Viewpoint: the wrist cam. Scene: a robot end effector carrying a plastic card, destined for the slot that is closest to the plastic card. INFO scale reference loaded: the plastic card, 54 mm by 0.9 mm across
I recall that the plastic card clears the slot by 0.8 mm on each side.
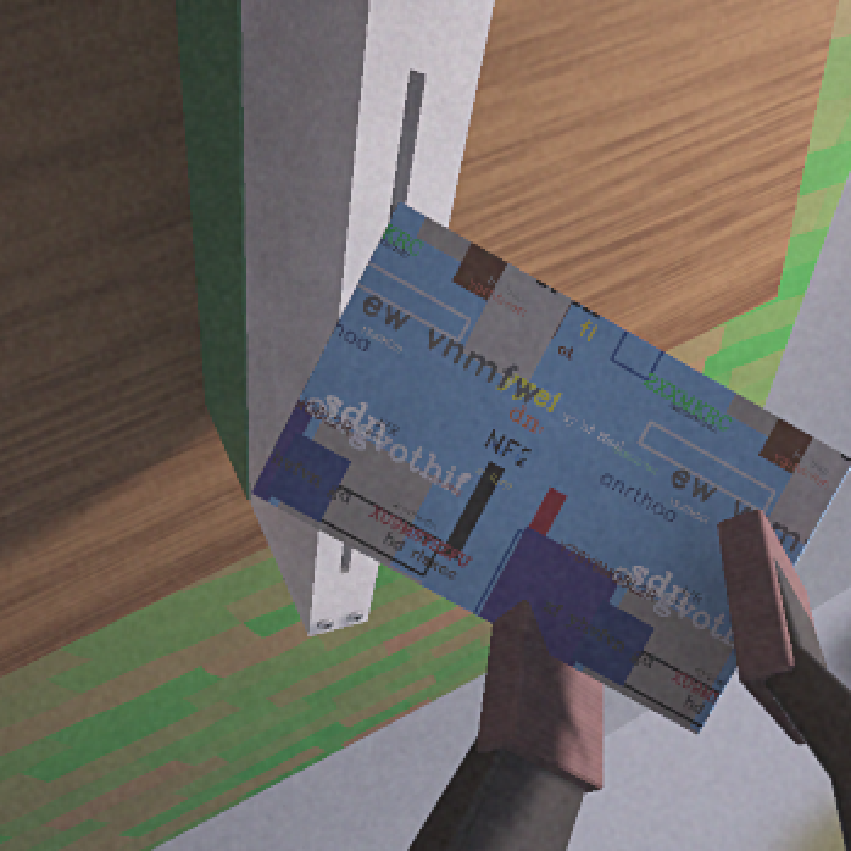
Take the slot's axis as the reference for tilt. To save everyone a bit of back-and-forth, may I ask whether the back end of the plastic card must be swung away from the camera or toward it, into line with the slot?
Toward

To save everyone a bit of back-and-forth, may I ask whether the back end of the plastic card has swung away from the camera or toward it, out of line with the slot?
Away

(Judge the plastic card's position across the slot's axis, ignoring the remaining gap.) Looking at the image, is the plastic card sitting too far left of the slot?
Yes

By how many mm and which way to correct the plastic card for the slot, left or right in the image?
19 mm right

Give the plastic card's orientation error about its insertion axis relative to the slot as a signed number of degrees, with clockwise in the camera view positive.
38°

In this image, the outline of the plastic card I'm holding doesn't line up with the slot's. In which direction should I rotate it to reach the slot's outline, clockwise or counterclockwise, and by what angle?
Counterclockwise, 38°.

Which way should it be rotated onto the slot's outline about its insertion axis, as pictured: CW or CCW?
CCW

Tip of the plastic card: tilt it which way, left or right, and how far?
29° to the right
